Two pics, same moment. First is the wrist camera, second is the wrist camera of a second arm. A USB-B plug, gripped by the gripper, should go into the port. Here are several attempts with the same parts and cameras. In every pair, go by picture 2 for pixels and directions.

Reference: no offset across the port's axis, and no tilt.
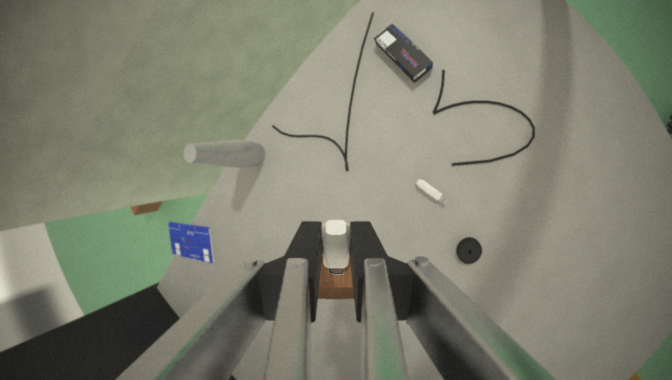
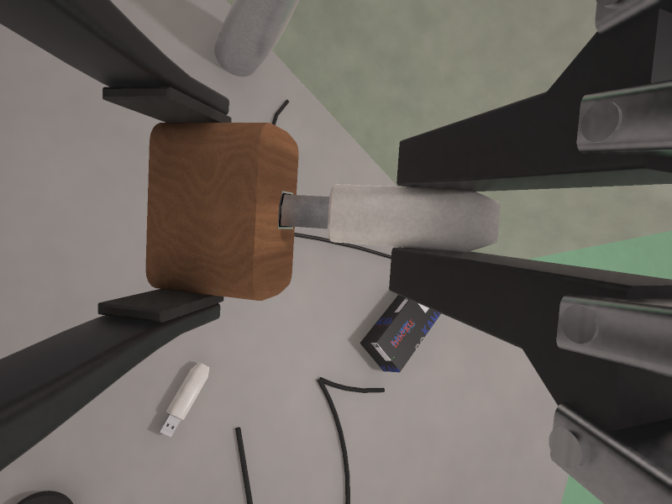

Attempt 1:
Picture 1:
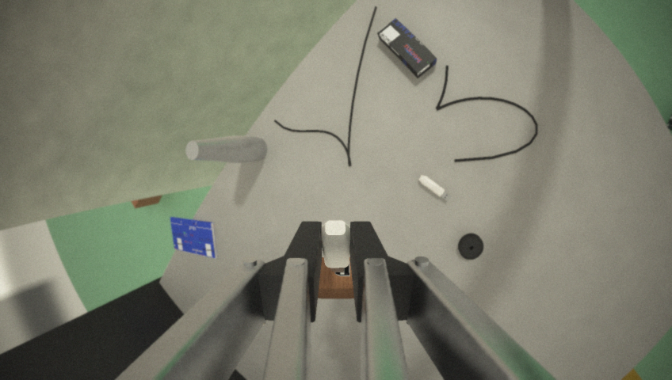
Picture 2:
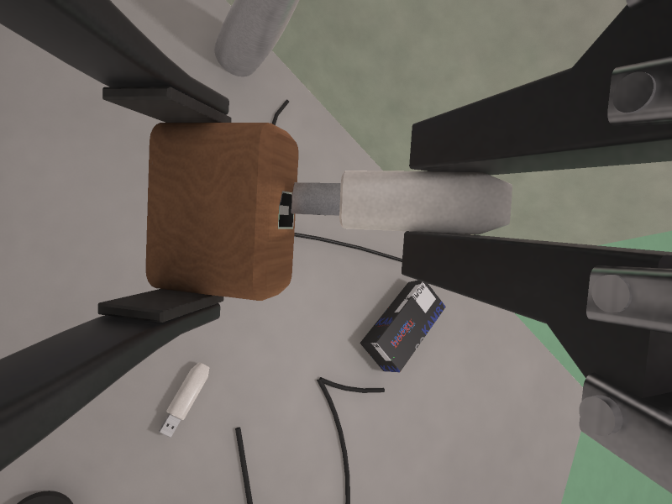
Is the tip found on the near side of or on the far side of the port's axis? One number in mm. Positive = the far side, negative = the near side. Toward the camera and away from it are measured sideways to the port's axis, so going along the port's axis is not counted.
0.9
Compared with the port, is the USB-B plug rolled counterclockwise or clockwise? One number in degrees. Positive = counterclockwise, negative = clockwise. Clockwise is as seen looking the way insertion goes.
0
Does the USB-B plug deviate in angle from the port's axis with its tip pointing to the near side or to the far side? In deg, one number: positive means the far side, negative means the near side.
-1
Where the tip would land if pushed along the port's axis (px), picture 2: [288, 198]

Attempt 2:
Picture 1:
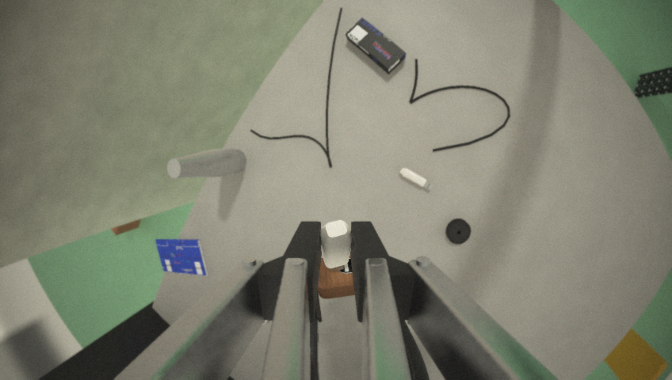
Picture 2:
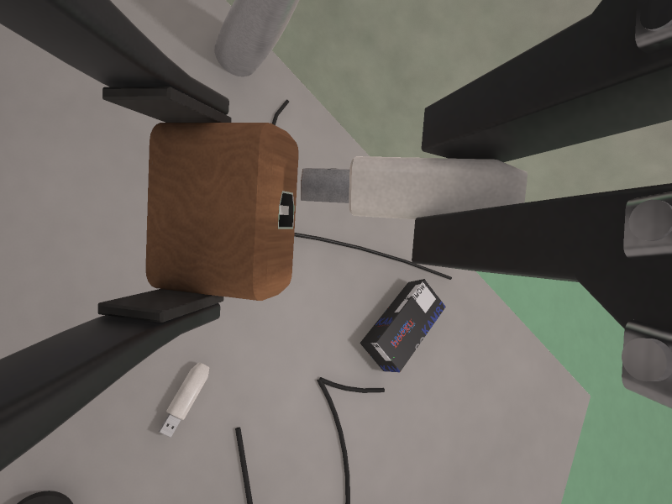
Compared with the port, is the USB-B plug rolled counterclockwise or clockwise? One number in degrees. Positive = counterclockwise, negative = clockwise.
8
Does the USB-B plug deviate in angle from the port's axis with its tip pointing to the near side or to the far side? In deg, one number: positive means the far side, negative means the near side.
1
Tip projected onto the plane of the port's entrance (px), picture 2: [288, 182]
